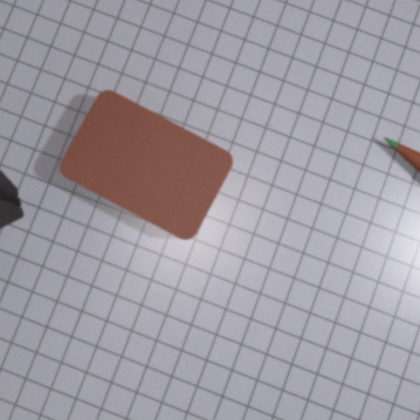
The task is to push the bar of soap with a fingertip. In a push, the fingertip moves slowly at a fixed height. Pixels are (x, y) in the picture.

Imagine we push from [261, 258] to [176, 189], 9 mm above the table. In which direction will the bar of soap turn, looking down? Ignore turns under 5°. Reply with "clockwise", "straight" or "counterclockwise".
straight
